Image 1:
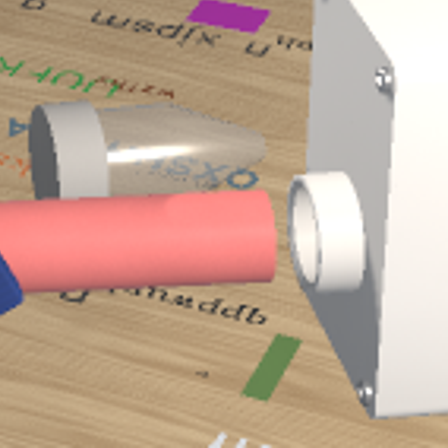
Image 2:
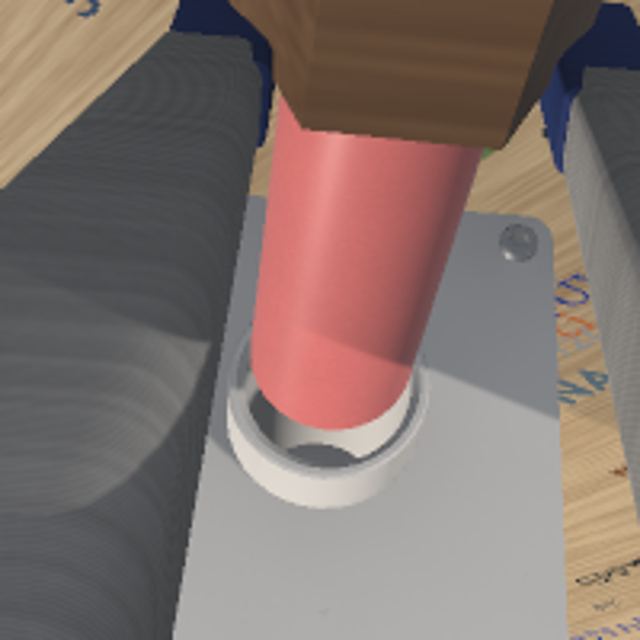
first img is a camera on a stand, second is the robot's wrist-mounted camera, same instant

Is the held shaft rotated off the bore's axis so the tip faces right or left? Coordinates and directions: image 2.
left

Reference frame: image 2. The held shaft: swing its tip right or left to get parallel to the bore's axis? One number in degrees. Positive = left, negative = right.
-3

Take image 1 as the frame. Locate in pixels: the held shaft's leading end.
[266, 235]

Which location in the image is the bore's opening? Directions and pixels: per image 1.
[302, 234]

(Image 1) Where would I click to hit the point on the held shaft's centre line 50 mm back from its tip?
[53, 245]

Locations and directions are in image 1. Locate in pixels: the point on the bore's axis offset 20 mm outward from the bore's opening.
[218, 240]

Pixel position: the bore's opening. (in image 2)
[329, 379]

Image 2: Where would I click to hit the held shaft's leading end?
[332, 352]

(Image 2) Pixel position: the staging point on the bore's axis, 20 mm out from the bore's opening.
[336, 309]

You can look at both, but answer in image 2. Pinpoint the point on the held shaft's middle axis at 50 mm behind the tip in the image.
[379, 135]

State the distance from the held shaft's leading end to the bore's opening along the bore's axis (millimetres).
8.7 mm

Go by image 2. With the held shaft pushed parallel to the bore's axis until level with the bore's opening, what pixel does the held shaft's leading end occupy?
[328, 381]

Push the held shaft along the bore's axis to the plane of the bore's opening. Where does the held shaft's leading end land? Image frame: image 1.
[302, 233]
